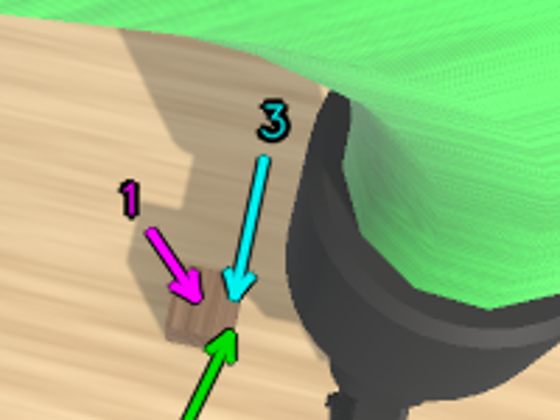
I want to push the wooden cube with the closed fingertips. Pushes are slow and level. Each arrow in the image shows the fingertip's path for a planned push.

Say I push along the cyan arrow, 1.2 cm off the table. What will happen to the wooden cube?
It slides, and turns clockwise by about 20° (seen from above).
